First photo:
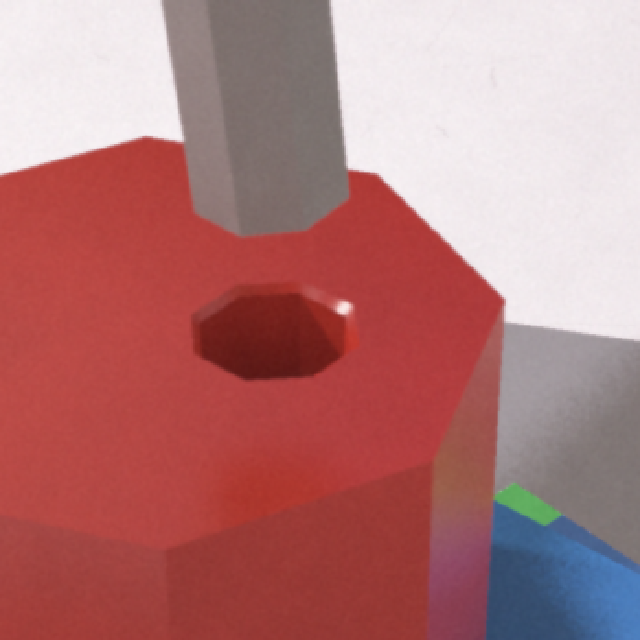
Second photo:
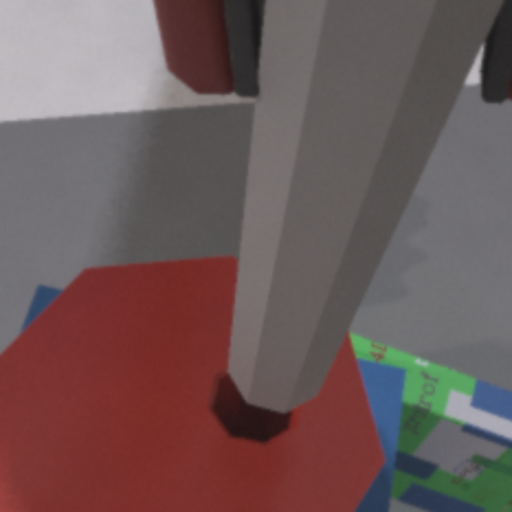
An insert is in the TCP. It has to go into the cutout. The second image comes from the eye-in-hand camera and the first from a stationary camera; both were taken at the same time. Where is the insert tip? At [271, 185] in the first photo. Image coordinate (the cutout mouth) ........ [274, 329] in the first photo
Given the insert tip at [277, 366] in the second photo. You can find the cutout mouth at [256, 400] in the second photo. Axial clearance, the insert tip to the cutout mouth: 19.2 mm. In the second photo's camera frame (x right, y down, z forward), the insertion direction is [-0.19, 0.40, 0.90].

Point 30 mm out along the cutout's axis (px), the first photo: [269, 71]
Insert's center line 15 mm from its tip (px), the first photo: [254, 55]
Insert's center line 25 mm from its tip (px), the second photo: [295, 299]
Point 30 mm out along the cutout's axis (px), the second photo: [276, 317]
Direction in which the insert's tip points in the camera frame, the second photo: [-0.16, 0.28, 0.95]
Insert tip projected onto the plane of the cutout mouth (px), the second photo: [264, 413]
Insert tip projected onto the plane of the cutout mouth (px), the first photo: [274, 346]

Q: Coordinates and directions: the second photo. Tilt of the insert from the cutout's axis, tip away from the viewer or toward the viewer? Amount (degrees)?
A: 7.2° away

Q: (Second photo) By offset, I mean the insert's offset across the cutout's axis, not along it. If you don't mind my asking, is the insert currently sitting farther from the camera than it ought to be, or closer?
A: closer

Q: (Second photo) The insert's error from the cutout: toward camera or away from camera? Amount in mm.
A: Toward camera, 2.1 mm.
